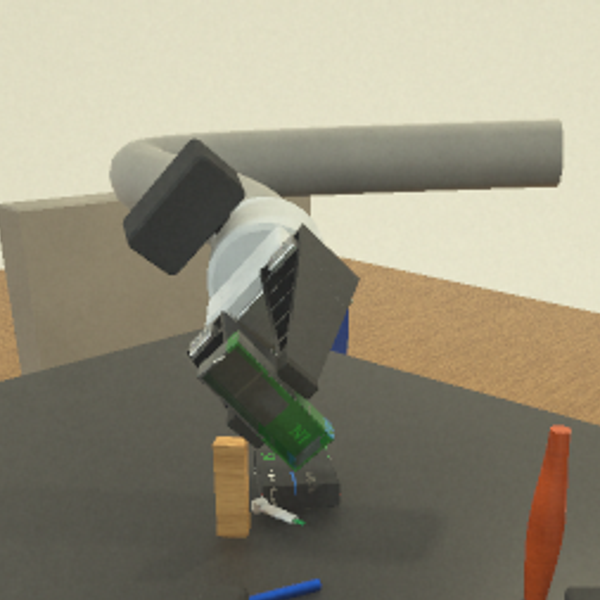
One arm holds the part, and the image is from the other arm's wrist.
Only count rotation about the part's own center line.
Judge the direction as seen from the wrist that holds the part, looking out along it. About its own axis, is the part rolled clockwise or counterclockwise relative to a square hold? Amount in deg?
Counterclockwise, 5 deg

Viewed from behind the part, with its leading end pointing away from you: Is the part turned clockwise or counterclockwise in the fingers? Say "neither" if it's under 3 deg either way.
Counterclockwise
